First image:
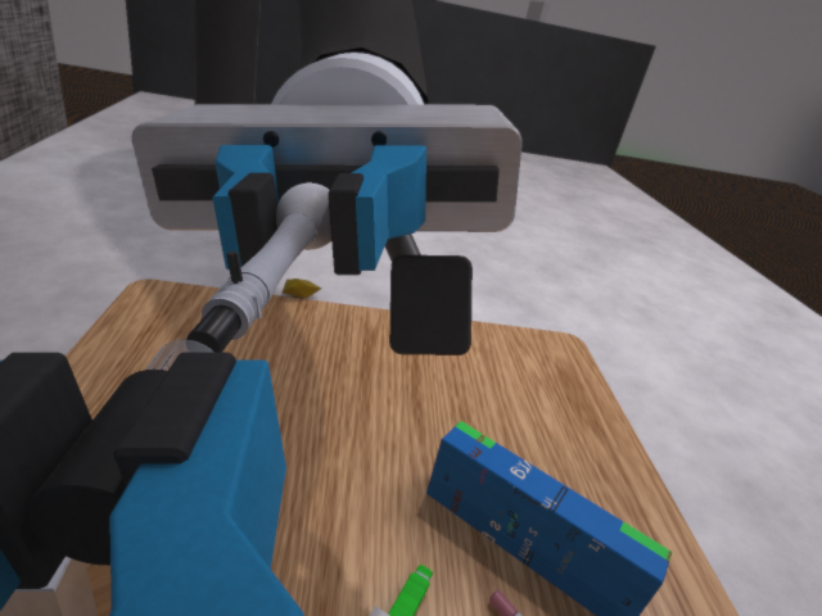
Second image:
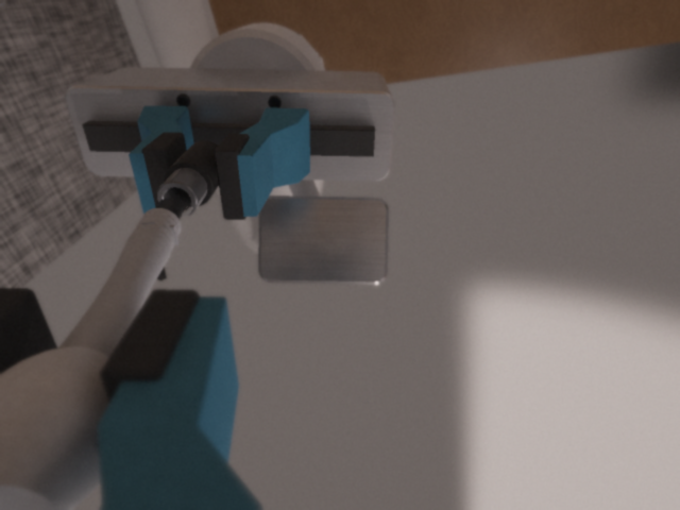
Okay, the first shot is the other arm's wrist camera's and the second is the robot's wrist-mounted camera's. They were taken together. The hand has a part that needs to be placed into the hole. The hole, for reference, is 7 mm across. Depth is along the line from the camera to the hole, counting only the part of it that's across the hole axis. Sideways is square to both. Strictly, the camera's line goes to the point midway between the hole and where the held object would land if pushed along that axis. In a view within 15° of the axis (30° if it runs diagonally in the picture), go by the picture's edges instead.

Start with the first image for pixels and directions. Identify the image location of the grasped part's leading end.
(202, 346)
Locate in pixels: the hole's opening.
(191, 365)
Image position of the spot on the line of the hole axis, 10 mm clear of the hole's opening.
(212, 331)
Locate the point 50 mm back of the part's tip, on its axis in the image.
(295, 234)
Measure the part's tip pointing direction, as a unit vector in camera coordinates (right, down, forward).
[-0.11, 0.50, -0.86]
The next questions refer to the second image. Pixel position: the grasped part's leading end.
(170, 209)
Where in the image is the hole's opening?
(177, 200)
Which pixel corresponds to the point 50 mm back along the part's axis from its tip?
(92, 353)
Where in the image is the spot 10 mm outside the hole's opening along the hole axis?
(163, 217)
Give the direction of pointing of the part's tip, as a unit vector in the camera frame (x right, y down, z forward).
[-0.10, -0.52, 0.85]
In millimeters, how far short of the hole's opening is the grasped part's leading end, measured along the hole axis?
5.1 mm
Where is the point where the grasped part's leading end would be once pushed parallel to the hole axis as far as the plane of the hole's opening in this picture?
(177, 200)
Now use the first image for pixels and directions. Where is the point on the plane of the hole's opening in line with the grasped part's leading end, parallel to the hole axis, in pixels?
(191, 365)
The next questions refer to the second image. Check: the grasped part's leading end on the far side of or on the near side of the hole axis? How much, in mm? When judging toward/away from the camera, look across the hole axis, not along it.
0.0 mm
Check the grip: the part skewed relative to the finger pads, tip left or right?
Left
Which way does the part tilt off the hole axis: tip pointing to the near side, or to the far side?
Far side
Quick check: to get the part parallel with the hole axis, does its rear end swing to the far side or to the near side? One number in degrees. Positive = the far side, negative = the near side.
+5
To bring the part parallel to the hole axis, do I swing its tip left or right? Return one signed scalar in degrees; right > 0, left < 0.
+5
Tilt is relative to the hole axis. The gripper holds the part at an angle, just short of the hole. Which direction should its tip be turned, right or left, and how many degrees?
Right, 5 degrees
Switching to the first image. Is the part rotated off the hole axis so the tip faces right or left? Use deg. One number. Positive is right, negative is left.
-5
